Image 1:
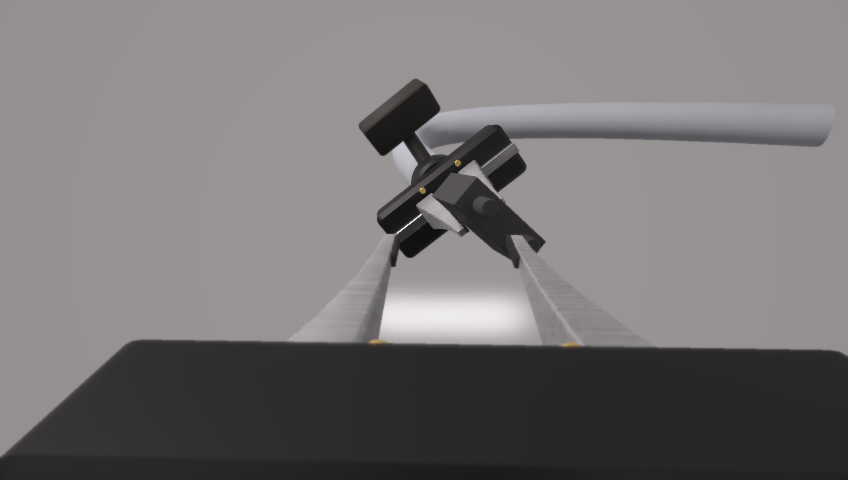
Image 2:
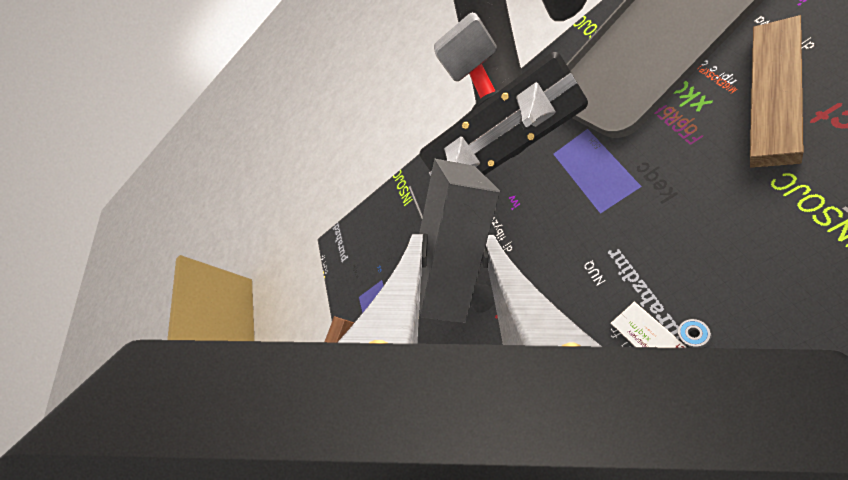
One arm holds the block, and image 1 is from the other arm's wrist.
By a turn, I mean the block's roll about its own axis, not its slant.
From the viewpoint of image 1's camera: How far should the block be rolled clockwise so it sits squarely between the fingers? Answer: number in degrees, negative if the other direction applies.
11
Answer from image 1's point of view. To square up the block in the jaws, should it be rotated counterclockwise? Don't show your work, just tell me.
no
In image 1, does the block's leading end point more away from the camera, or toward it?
toward
